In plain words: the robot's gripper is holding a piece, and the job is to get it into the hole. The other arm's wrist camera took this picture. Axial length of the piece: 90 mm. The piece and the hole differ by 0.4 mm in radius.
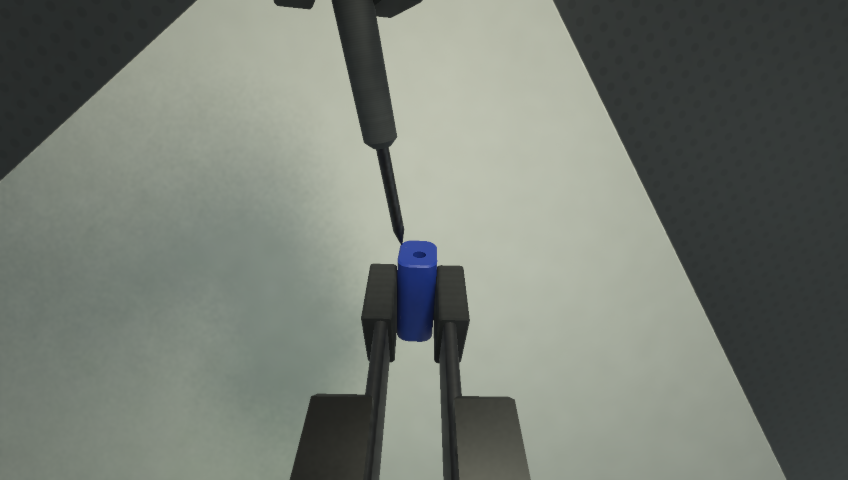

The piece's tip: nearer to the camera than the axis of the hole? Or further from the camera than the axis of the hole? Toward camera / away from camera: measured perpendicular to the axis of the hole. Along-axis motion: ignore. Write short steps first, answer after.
Tip at (401, 244), hole at (419, 254)
Gap along the axis ≈ 2.6 mm
Pushed straight in, it lands at (401, 251)
Its miss has a component of 2.9 px further from the camera
Scale that way ≈ 1.43 px/mm
Offset = 2.9 / 1.43 = 2.0 mm
=> Further

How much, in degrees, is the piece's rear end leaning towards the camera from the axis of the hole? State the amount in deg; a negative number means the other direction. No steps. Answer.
4

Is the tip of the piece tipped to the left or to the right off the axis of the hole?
Right
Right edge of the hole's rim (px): (426, 254)
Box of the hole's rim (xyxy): [412, 251, 426, 258]
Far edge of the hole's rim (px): (419, 251)
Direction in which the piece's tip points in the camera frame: [0.13, 0.85, 0.51]
